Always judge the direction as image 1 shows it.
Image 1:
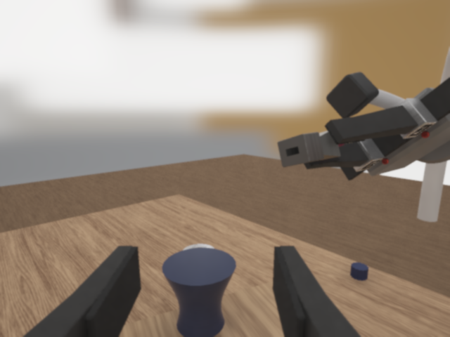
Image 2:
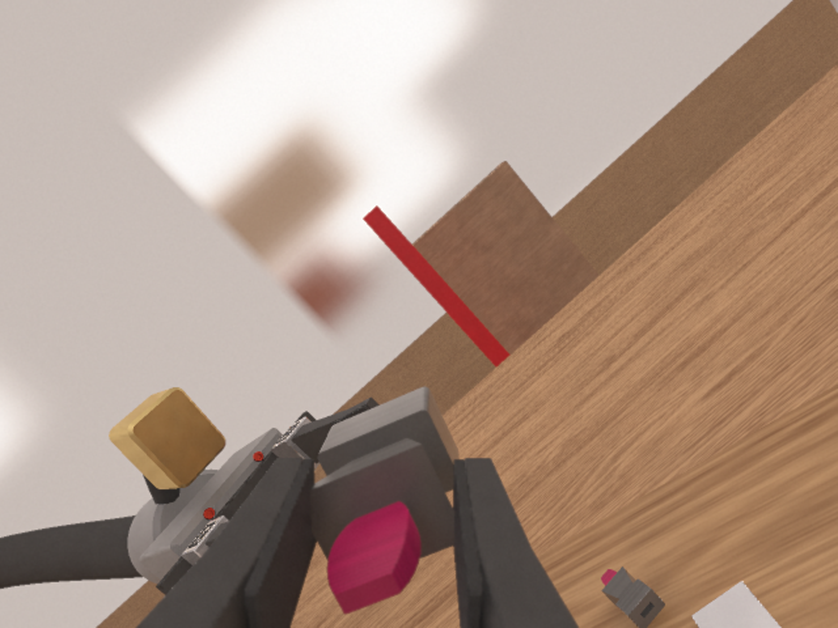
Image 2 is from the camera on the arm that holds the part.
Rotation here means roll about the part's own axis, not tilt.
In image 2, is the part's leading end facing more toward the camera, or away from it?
Away
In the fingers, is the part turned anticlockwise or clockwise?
Clockwise
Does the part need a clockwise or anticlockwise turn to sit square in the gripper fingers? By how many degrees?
24° anticlockwise
